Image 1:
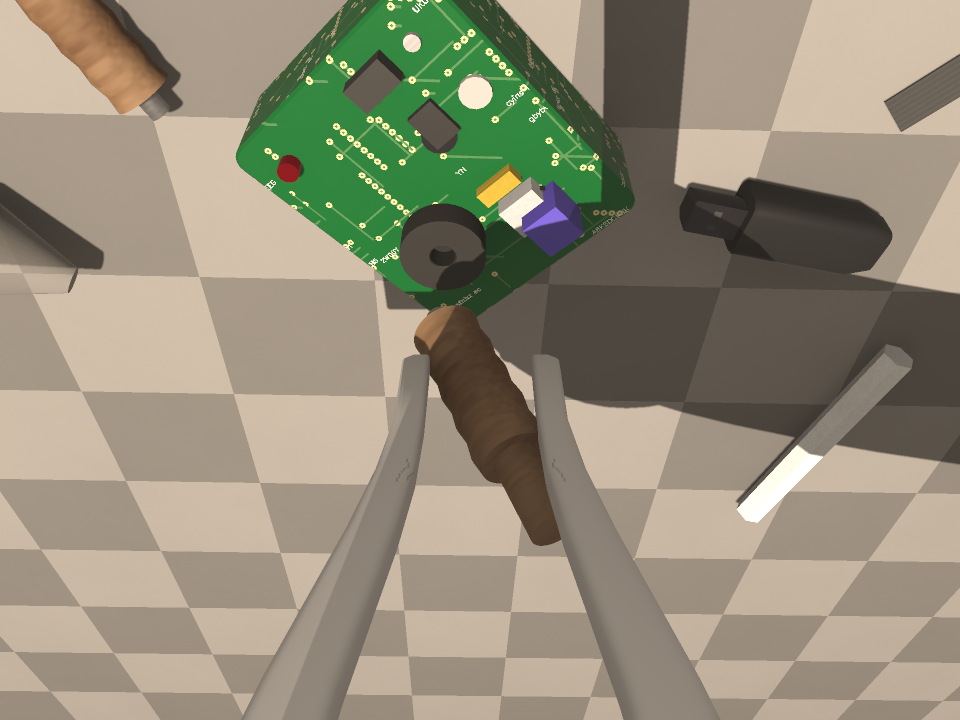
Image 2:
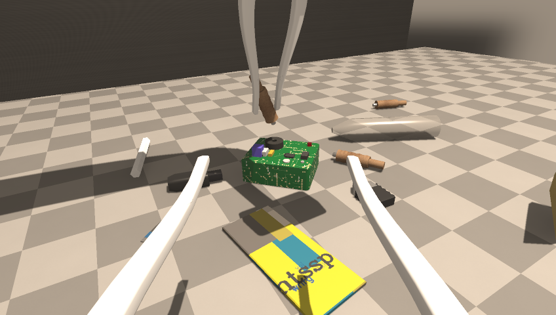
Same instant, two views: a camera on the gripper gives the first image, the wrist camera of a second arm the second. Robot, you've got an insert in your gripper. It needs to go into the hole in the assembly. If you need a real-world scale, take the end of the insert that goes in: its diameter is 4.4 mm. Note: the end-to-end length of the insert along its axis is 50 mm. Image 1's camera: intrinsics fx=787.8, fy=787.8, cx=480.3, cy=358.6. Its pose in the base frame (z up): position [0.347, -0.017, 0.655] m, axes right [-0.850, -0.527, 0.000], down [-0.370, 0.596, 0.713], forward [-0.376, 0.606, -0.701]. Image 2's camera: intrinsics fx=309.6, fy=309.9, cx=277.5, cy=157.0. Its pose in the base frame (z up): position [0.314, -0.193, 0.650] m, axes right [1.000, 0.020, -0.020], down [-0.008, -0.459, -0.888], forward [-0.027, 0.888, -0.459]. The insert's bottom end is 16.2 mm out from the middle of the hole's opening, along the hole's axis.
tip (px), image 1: (437, 315)
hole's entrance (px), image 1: (442, 257)
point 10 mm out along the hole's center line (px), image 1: (441, 290)
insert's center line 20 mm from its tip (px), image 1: (477, 389)
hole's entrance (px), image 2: (274, 140)
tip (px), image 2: (273, 123)
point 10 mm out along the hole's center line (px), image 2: (273, 130)
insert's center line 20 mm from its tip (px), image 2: (265, 105)
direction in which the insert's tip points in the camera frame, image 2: [0.33, 0.72, 0.61]
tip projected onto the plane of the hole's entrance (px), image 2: (274, 139)
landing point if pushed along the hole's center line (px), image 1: (440, 260)
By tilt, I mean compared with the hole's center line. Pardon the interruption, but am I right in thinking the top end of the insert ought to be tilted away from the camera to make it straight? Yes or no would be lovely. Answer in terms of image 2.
Yes
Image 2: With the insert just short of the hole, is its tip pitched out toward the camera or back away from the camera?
Back away from the camera
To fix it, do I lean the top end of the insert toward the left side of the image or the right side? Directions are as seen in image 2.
Right side
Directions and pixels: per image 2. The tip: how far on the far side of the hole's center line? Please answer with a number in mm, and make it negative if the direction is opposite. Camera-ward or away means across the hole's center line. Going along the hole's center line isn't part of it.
1.0
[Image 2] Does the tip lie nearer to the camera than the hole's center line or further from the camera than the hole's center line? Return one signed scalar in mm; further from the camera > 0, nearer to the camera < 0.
1.0
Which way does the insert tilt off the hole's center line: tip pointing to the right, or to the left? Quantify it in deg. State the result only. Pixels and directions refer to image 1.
left, 21.7°
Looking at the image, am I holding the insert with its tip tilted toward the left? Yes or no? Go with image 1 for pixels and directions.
Yes
